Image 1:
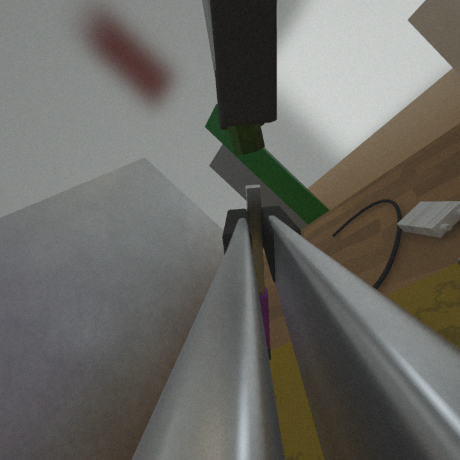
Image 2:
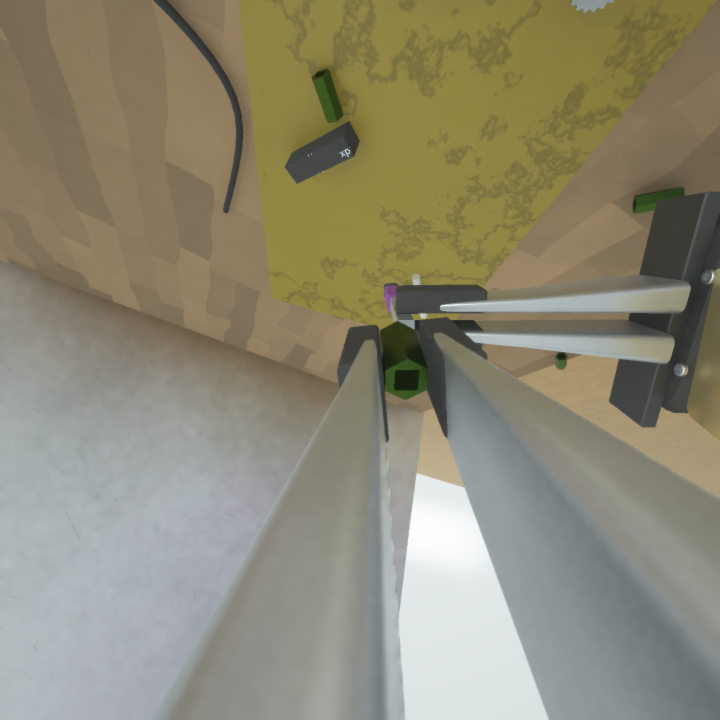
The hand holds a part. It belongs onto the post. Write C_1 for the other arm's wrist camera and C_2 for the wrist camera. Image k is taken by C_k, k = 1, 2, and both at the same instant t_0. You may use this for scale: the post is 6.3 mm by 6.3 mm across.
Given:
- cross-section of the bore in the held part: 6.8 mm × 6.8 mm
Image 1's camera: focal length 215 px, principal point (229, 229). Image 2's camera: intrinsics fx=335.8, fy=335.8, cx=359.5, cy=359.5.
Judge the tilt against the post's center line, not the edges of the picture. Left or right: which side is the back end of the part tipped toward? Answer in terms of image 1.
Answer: Left

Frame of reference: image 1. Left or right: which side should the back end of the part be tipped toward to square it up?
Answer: Right

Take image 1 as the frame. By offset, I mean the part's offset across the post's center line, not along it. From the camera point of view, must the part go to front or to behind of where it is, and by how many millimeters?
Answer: To front, 4 mm

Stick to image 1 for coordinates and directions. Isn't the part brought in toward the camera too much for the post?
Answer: No

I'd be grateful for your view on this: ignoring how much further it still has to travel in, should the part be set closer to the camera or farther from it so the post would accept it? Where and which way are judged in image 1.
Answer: closer
